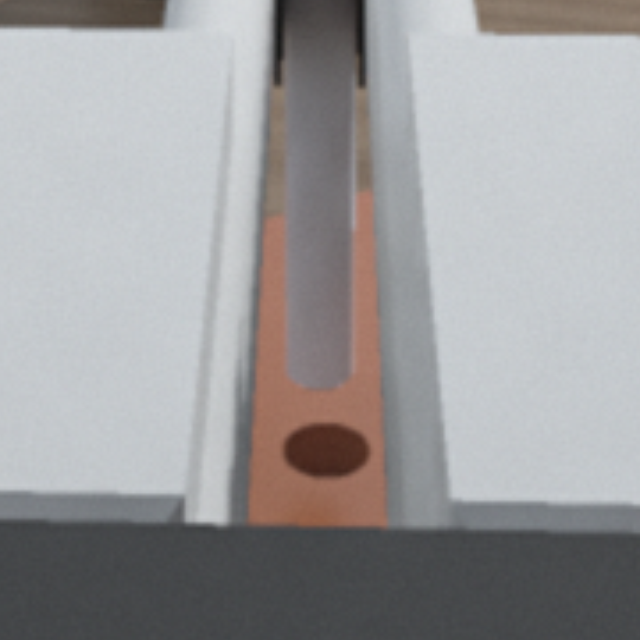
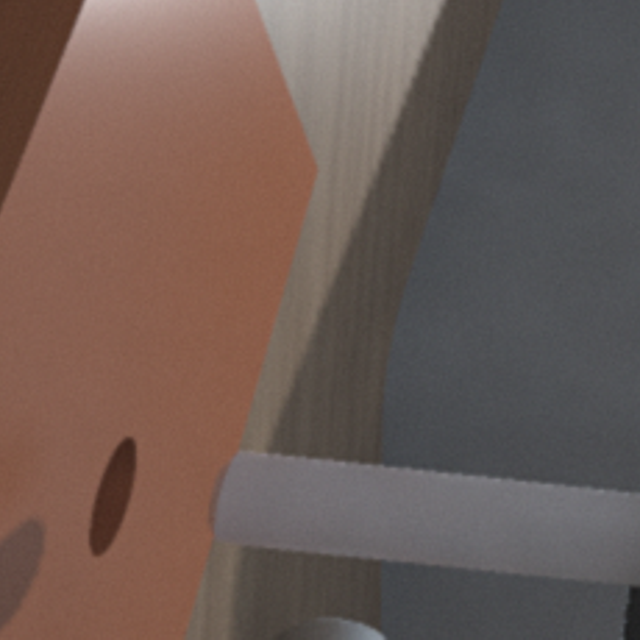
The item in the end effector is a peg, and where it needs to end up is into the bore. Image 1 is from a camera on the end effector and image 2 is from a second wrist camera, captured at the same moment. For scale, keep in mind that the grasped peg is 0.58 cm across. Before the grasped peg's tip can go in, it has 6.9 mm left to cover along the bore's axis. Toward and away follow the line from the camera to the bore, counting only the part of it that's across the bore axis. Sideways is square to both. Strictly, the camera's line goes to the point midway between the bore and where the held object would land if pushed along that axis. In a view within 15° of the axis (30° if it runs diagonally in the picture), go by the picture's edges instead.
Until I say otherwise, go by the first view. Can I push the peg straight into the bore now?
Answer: Yes. It's lined up and straight, so slide it straight in.

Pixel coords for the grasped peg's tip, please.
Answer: (319, 376)

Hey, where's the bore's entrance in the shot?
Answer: (326, 450)

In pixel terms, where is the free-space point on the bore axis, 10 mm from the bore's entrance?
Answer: (326, 346)

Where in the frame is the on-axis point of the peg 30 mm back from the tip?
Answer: (320, 51)

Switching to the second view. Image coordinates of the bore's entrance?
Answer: (113, 496)

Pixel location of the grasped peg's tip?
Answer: (219, 495)

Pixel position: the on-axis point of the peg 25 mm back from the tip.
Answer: (587, 534)

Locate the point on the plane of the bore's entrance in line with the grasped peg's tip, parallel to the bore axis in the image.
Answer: (116, 484)

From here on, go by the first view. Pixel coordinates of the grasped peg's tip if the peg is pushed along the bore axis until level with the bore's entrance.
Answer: (319, 446)
